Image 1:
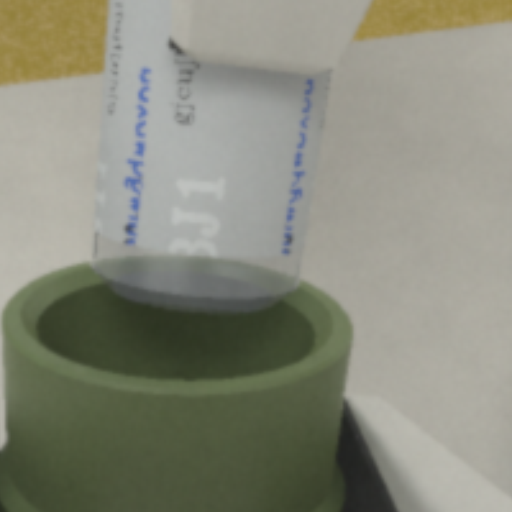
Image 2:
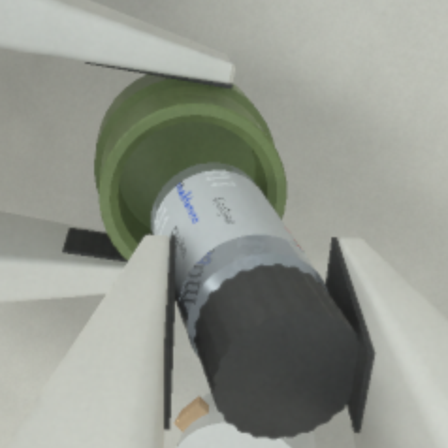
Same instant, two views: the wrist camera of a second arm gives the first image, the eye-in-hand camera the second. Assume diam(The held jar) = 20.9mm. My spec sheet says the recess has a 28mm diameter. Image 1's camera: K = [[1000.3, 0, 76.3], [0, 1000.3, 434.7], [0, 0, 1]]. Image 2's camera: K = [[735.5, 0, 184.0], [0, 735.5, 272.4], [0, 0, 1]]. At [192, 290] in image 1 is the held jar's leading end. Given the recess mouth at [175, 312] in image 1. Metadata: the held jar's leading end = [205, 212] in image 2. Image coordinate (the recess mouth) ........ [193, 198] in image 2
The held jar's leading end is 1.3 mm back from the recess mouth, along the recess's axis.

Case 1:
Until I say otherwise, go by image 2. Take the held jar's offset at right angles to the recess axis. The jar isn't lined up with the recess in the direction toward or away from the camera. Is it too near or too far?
Too far
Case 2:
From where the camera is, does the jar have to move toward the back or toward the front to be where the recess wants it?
front
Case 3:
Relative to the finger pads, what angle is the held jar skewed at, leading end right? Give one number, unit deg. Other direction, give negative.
-11
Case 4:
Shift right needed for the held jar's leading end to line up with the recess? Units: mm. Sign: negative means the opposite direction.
-1.4
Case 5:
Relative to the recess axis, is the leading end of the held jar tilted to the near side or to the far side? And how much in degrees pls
Near side, 7°
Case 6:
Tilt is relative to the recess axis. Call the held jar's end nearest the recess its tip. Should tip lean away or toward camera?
away
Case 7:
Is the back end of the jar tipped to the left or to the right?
right
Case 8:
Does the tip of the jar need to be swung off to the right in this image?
Yes.
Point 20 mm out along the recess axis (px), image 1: [185, 106]
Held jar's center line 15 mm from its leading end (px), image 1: [209, 137]
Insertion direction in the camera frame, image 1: [0.00, 0.87, 0.49]
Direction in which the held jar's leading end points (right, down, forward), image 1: [-0.07, 0.92, 0.38]
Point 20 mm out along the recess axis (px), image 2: [204, 239]
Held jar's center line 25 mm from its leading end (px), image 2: [239, 279]
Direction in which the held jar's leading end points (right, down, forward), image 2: [-0.18, -0.48, 0.86]
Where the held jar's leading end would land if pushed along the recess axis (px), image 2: [204, 210]
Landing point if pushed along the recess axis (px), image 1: [191, 302]
